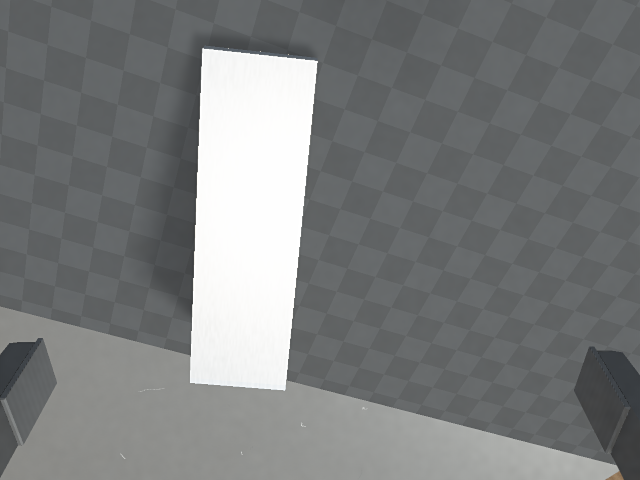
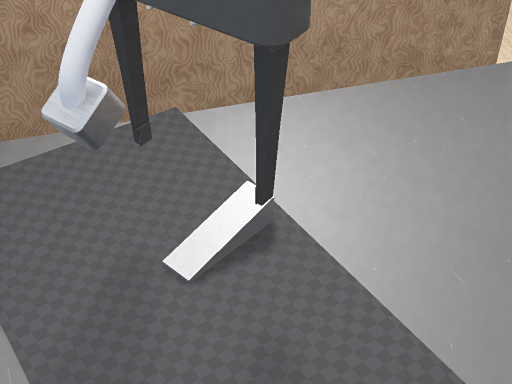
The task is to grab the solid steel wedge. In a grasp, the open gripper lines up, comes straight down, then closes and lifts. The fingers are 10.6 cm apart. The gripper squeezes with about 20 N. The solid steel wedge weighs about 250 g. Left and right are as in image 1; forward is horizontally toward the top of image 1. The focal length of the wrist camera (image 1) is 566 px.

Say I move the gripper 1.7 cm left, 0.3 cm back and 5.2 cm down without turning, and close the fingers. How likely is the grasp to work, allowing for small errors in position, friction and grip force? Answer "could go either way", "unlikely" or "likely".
likely
